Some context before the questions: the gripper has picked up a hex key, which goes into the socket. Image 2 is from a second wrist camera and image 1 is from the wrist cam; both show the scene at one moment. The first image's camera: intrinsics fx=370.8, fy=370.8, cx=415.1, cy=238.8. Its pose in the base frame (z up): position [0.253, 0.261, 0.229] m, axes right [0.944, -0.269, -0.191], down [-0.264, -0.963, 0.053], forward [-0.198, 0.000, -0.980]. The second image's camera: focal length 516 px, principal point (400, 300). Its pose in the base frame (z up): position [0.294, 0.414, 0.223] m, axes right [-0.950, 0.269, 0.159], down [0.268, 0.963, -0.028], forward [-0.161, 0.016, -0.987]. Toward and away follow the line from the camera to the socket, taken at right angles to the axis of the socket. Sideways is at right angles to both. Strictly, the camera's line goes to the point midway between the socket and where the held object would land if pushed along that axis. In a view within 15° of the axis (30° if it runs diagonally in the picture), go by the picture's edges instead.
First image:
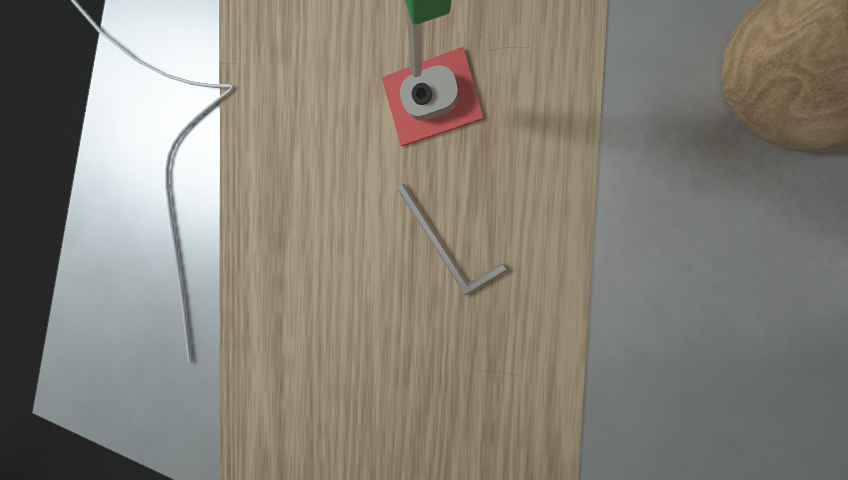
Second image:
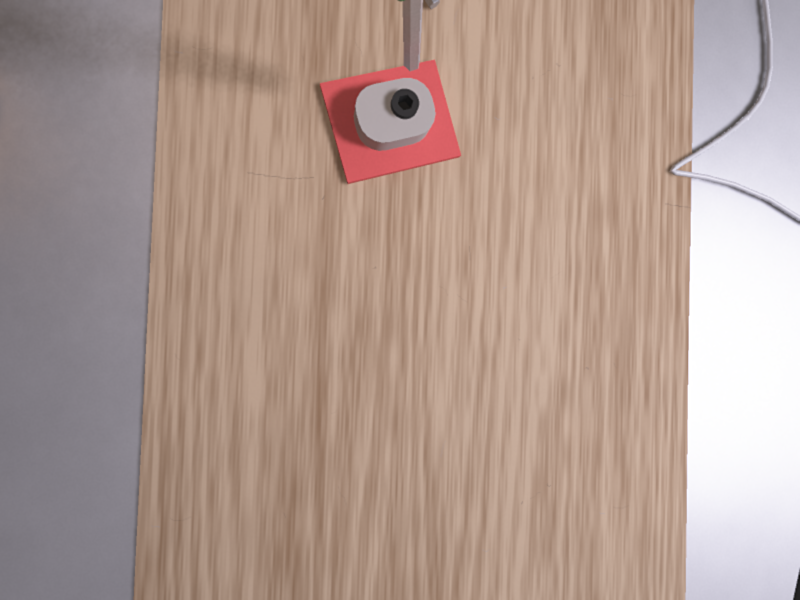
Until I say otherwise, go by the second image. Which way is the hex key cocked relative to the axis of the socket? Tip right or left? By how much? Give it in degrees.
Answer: 9° right

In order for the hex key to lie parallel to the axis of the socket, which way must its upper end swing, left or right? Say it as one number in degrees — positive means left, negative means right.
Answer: -9

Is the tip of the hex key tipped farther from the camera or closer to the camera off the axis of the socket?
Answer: Farther

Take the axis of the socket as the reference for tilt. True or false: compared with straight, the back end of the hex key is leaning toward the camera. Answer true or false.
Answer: true

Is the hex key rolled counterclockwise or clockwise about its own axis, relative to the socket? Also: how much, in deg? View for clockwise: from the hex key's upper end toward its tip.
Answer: 2° counterclockwise

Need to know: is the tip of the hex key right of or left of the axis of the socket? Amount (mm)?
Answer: 3 mm left

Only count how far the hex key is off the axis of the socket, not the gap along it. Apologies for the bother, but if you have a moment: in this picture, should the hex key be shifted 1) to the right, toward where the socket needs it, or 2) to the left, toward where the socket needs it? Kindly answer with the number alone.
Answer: 1
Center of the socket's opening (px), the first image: (421, 93)
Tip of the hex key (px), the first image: (416, 71)
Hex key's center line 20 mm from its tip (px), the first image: (415, 51)
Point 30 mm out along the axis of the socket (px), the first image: (410, 72)
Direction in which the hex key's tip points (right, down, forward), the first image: [0.02, -0.01, 1.00]
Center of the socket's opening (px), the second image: (405, 102)
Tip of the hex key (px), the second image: (411, 63)
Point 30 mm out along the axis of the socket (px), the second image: (420, 67)
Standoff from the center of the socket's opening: 32 mm
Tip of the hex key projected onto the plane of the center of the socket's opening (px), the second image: (397, 100)
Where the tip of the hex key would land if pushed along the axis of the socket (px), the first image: (426, 93)

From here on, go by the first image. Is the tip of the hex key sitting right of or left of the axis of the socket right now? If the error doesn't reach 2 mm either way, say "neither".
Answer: Right

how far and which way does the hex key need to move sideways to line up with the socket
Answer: 3 mm left
